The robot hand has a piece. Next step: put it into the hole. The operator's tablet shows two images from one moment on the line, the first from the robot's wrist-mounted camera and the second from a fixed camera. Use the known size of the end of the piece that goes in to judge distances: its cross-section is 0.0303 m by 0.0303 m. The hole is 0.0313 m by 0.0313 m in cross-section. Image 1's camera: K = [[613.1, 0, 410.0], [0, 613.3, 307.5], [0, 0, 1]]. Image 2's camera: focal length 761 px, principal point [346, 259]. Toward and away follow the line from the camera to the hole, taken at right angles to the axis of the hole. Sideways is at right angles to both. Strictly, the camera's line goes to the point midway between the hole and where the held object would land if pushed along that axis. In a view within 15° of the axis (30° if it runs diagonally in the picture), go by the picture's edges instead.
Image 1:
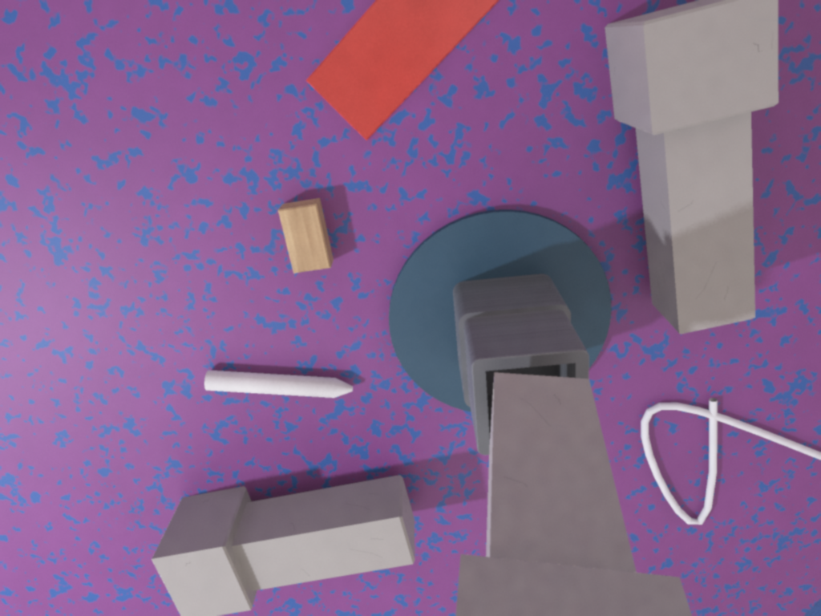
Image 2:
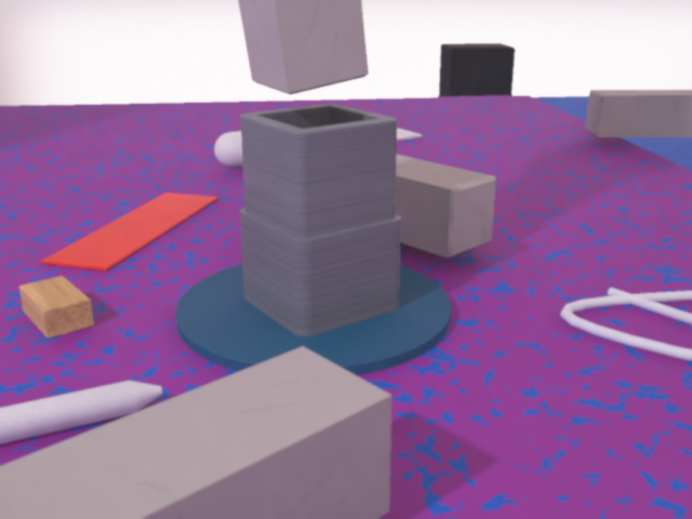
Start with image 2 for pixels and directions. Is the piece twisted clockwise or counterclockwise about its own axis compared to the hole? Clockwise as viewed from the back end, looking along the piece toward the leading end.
clockwise
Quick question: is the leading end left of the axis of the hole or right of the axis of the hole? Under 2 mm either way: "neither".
left
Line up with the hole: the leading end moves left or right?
right
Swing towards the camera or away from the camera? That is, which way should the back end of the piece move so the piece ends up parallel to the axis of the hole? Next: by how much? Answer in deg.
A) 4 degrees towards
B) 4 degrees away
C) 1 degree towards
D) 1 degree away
B
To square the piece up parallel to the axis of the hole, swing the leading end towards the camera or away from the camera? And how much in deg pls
towards, 4 degrees
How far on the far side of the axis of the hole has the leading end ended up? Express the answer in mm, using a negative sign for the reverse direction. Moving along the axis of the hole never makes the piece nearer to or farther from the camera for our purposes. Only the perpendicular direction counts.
3.8
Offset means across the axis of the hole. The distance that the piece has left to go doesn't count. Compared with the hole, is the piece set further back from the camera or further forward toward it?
Further back
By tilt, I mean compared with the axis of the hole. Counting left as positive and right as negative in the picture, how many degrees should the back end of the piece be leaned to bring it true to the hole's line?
-7°
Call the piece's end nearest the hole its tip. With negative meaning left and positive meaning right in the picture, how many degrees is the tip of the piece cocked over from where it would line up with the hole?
7°
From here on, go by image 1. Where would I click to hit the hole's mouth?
[531, 405]
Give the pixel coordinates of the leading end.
[537, 412]
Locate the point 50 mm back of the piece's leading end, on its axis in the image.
[546, 519]
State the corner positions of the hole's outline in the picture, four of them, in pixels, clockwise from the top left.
[485, 371], [575, 362], [575, 437], [489, 444]
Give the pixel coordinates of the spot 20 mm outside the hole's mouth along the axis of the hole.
[542, 438]
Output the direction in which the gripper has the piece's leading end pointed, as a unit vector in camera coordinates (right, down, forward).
[0.14, -0.41, 0.90]
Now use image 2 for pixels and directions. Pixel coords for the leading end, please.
[309, 80]
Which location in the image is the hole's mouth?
[317, 116]
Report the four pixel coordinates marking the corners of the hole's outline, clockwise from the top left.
[255, 114], [329, 105], [381, 118], [303, 128]
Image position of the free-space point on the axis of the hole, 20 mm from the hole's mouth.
[316, 56]
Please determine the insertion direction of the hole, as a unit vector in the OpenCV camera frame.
[0.00, 0.93, 0.36]
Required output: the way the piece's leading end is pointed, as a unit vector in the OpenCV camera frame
[0.12, 0.90, 0.43]
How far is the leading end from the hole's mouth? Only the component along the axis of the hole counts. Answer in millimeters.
11.6 mm
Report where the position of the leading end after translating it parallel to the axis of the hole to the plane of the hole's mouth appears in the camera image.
[310, 114]
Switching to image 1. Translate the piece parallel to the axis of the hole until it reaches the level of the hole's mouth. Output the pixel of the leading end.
[530, 394]
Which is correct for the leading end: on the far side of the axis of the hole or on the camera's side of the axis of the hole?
camera's side
